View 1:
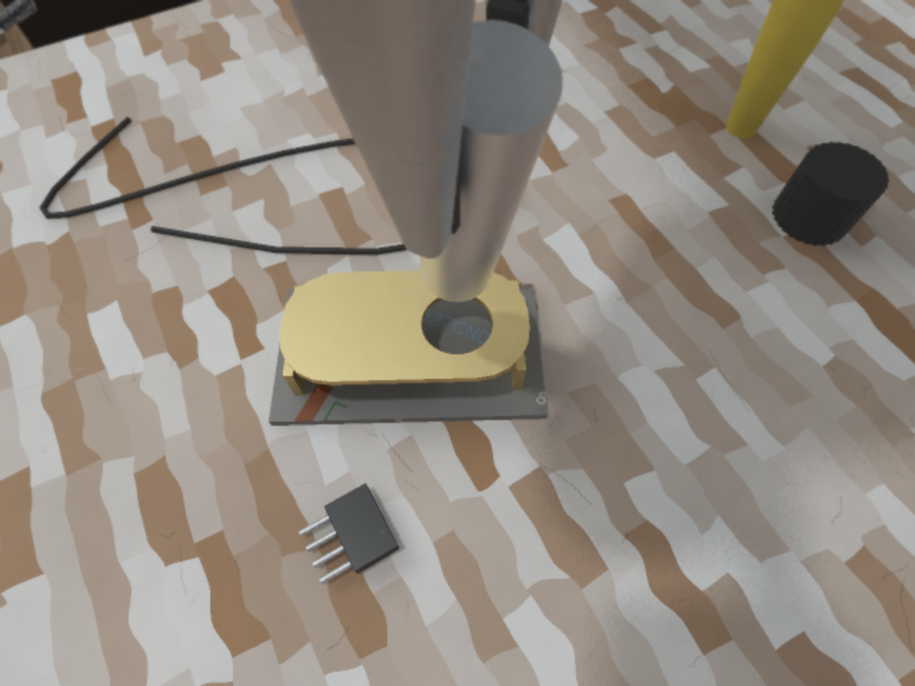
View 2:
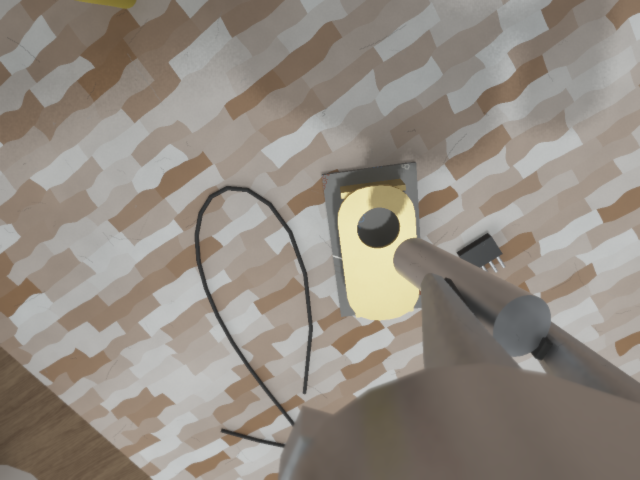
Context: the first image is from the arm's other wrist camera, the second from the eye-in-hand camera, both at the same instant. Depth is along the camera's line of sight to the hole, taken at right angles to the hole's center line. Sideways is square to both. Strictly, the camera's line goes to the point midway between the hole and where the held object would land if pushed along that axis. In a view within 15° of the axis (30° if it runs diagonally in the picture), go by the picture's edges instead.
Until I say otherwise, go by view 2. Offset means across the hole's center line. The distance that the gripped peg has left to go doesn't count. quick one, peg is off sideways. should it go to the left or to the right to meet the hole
to the left
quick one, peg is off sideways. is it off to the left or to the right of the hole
to the right
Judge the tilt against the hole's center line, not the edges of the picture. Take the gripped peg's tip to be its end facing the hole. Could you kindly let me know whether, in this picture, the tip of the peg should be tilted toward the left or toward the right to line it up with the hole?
The tip should be tilted toward the right.
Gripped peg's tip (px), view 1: (456, 267)
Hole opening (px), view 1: (457, 322)
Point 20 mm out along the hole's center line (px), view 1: (456, 287)
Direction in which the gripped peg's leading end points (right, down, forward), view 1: [-0.08, 0.25, 0.96]
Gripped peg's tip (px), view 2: (412, 258)
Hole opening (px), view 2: (378, 228)
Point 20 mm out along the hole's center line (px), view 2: (383, 241)
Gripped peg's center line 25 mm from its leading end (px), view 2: (442, 276)
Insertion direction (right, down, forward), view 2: [0.01, -0.35, 0.93]
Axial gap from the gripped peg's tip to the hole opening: 43 mm
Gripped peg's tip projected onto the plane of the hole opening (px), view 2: (396, 226)
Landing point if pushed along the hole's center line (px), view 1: (457, 348)
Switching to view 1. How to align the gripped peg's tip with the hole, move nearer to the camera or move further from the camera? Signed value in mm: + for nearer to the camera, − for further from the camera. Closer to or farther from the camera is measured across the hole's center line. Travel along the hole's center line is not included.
-9
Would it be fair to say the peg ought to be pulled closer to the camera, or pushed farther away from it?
pushed
